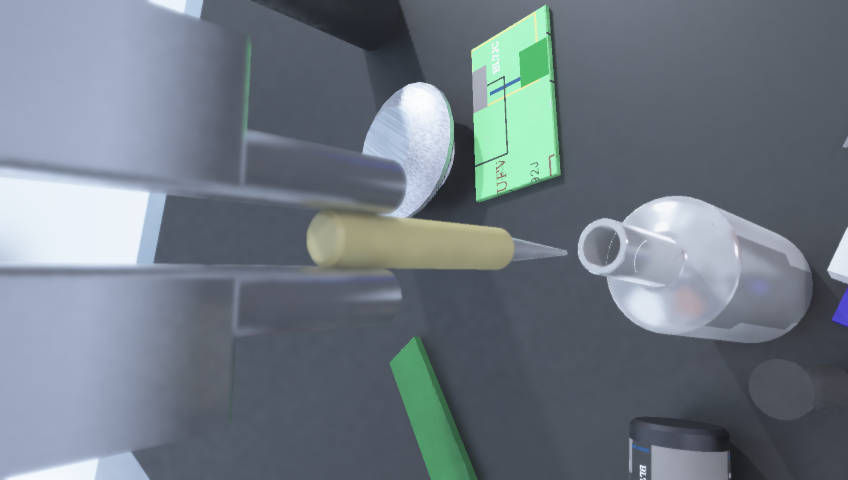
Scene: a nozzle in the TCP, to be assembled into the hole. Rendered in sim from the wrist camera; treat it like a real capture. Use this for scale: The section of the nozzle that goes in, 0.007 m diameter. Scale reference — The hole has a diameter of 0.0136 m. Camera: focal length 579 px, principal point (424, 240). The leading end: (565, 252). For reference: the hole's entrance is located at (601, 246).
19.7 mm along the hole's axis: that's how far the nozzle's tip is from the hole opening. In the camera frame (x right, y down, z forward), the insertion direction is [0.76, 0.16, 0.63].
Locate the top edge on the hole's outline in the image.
(606, 225)
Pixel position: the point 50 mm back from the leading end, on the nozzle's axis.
(463, 246)
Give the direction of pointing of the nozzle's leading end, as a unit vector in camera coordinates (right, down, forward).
[0.66, 0.05, 0.75]
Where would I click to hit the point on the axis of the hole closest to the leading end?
(564, 236)
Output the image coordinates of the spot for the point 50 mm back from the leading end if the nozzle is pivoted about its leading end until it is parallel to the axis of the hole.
(441, 223)
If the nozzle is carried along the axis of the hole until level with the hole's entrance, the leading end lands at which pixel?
(602, 261)
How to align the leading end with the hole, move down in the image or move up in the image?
up
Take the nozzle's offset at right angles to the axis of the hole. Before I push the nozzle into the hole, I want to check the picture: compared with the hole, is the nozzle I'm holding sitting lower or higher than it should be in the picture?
lower
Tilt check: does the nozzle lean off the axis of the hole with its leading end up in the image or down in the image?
up
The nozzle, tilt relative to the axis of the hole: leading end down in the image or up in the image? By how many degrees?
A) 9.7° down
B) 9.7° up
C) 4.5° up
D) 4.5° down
C
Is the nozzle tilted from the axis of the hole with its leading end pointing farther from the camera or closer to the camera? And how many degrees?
farther, 10.0°
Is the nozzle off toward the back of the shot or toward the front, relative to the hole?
Toward the front
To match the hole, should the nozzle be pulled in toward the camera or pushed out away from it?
Pushed out
